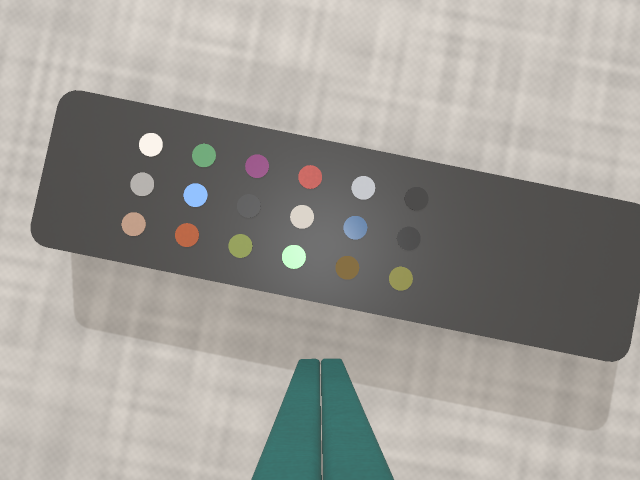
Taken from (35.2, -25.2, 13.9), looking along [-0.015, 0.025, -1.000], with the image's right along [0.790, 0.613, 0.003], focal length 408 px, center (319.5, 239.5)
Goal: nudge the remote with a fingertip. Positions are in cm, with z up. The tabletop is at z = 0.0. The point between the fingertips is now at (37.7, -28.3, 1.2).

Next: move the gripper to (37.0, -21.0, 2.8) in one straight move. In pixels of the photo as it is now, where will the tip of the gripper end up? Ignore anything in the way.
(463, 170)

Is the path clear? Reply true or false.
false
